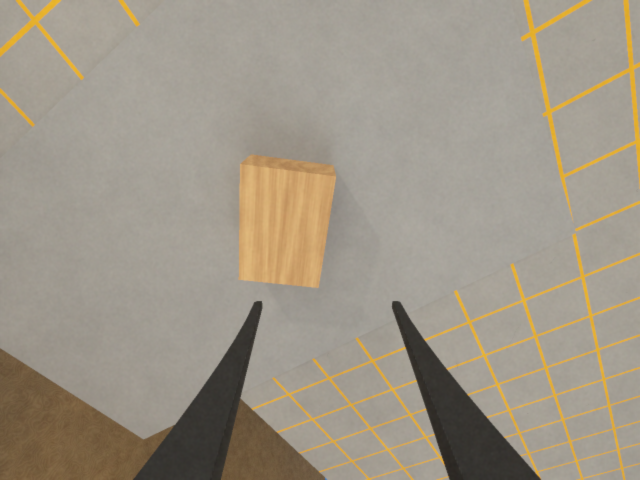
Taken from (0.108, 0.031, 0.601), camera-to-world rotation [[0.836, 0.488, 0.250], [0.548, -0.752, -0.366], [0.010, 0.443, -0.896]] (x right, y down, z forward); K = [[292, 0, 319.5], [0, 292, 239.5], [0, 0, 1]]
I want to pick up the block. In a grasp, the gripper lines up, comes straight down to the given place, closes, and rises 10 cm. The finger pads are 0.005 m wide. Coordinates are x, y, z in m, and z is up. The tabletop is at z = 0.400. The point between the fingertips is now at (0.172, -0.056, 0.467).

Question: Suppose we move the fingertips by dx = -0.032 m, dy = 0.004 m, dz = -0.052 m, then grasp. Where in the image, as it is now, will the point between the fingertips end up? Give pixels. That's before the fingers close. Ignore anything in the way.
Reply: (290, 233)

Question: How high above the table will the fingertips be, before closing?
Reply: 0.015 m

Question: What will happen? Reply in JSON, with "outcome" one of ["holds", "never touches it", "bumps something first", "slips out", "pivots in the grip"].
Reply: {"outcome": "holds"}

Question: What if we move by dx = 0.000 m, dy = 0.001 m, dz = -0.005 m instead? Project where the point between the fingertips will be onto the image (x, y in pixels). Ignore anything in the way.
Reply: (327, 298)

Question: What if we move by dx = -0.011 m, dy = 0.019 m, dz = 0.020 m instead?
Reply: (330, 293)
